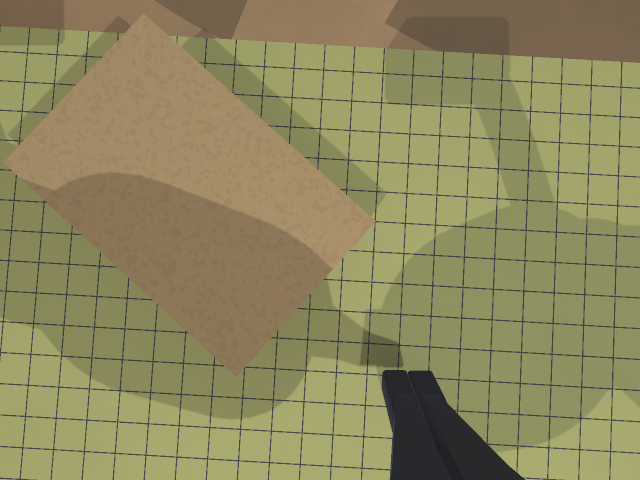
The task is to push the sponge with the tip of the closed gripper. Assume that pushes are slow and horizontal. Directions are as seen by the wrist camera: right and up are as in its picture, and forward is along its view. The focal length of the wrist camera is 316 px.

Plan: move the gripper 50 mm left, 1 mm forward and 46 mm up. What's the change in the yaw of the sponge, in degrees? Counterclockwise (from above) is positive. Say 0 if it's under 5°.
0

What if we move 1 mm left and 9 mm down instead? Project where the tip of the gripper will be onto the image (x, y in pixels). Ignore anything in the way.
(403, 401)

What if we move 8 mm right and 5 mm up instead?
(427, 366)
